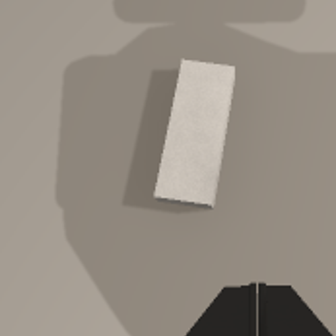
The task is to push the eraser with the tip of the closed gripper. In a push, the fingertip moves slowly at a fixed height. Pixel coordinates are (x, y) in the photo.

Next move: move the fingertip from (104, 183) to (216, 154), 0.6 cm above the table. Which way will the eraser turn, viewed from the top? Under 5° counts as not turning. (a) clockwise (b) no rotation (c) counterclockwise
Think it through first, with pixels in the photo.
In the photo, it goes mostly right.
The center of mass is at (197, 132).
The push's line passes below the center of mass.
Pushing right, below the center of mass, turns it counterclockwise.
Answer: c
